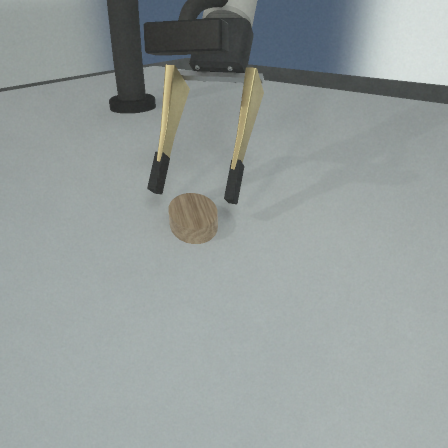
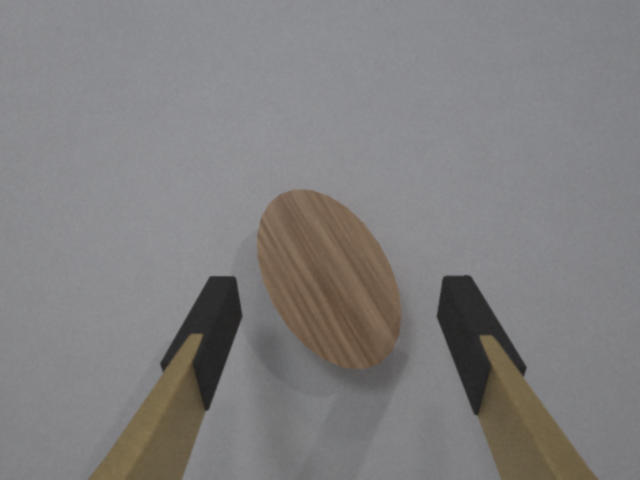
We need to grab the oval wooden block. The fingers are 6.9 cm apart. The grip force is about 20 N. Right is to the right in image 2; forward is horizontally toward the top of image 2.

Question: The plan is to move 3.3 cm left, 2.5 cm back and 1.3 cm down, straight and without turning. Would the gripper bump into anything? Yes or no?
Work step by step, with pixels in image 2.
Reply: Path of the gripper's tip: (338, 297) to (251, 367)
Height above the table: 2.5 cm to 1.1 cm
After 1.9 cm, a finger hits the oval wooden block at (394, 342).
Answer: Yes
